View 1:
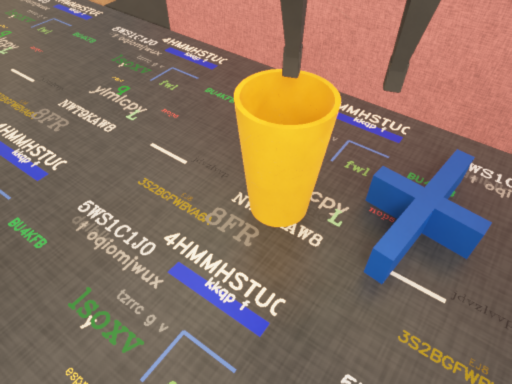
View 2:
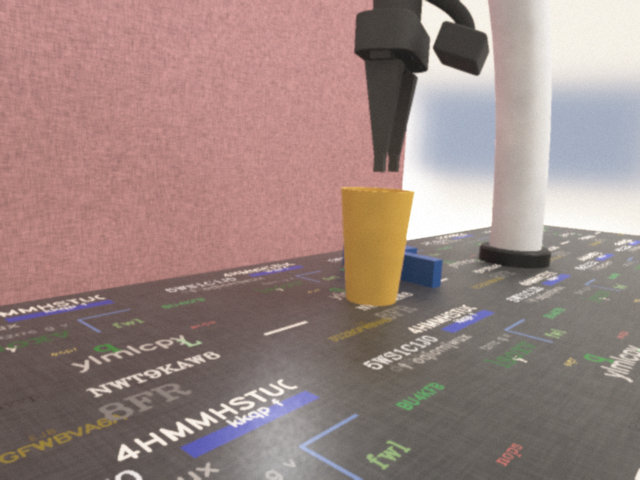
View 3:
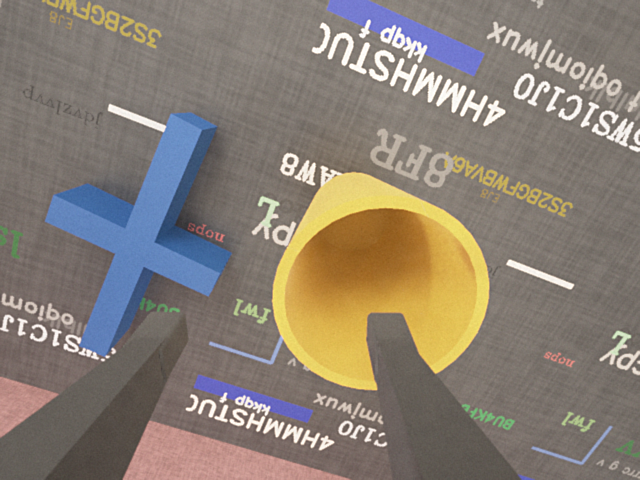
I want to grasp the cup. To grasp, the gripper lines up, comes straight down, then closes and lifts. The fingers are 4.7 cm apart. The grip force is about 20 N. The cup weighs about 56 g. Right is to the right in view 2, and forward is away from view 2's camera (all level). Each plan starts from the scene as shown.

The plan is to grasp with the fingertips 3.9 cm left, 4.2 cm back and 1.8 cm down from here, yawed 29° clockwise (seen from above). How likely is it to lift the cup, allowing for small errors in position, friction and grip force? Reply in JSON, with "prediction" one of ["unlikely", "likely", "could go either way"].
{"prediction": "could go either way"}

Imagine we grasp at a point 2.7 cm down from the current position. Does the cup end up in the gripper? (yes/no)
yes

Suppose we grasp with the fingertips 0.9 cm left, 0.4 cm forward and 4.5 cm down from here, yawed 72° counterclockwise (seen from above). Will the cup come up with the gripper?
No.

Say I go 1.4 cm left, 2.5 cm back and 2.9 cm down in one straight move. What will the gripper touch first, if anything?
The cup

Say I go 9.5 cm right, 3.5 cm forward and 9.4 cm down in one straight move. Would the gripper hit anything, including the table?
Yes

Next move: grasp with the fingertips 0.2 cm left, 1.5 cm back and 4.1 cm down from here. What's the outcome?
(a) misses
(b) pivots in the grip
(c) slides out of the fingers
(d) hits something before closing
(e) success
e

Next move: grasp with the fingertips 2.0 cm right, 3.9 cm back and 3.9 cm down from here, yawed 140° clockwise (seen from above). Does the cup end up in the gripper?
No

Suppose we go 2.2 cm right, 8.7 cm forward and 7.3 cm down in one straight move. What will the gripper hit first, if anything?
The cup
